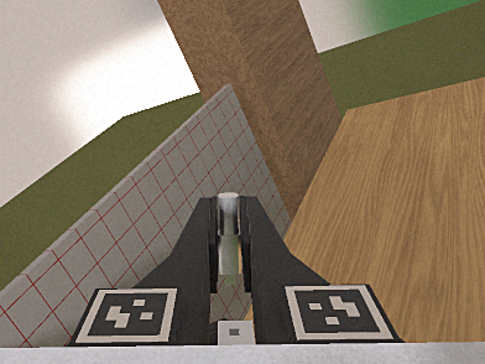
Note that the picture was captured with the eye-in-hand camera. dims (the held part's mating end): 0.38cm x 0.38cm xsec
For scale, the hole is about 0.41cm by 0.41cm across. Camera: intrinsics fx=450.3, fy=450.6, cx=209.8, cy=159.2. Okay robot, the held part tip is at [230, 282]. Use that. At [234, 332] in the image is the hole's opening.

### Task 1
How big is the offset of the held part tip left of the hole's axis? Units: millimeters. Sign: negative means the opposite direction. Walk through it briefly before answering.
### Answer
Tip at [230, 282], hole at [234, 332]
Gap along the axis ≈ 22.9 mm
Pushed straight in, it lands at [231, 334]
Its miss has a component of 3.0 px left
Scale that way ≈ 2.56 px/mm
Offset = 3.0 / 2.56 = 1.2 mm
So: 1.2
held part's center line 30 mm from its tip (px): [228, 208]
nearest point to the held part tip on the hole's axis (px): [233, 280]
